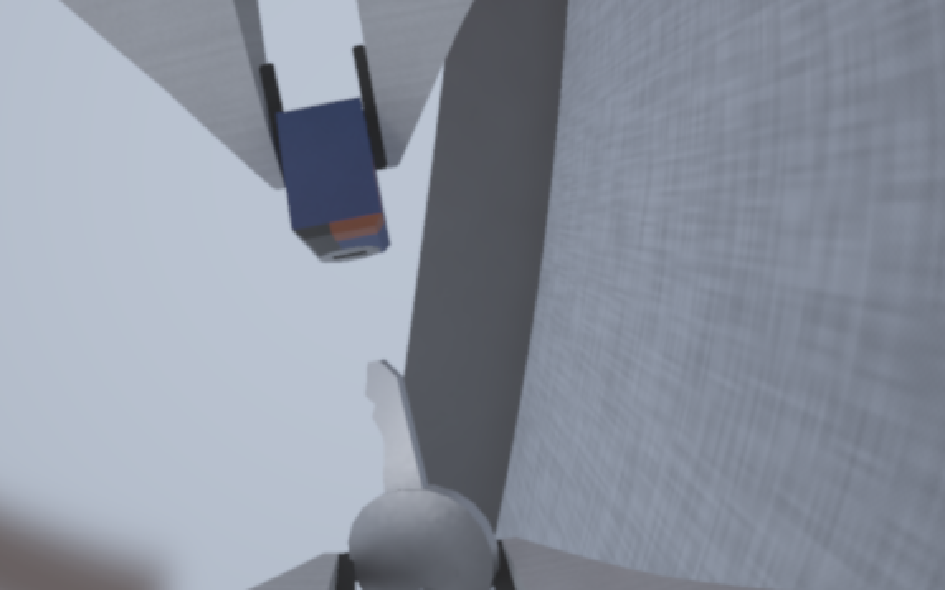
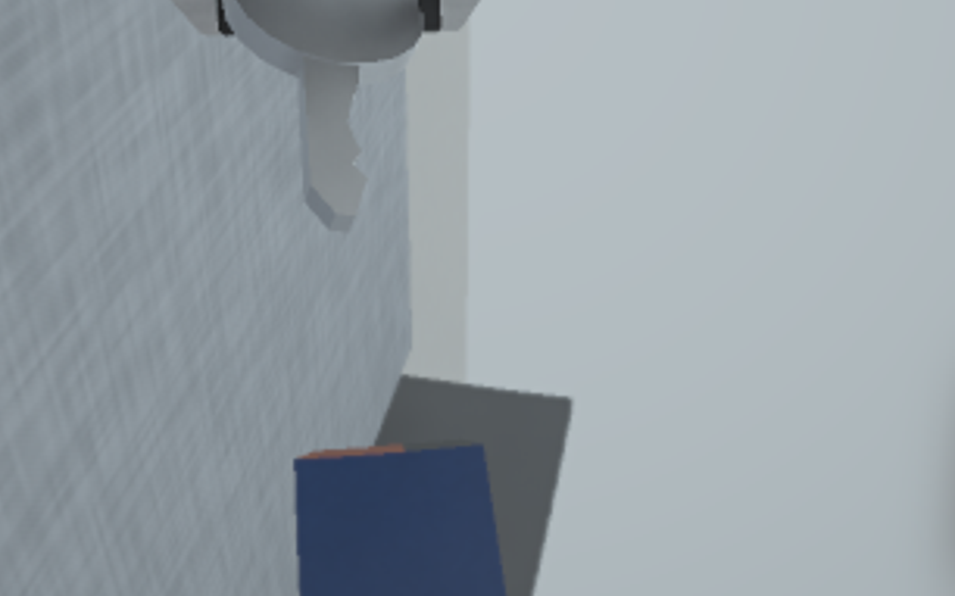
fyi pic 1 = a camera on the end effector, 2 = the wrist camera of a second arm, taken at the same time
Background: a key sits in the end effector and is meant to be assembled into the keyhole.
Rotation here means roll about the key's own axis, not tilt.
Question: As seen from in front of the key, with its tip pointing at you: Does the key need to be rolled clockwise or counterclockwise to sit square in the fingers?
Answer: counterclockwise
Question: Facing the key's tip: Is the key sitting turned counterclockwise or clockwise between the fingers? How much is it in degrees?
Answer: clockwise, 22°
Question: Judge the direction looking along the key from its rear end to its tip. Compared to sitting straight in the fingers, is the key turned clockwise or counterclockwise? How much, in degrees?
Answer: counterclockwise, 22°
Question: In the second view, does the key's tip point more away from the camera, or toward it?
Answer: toward
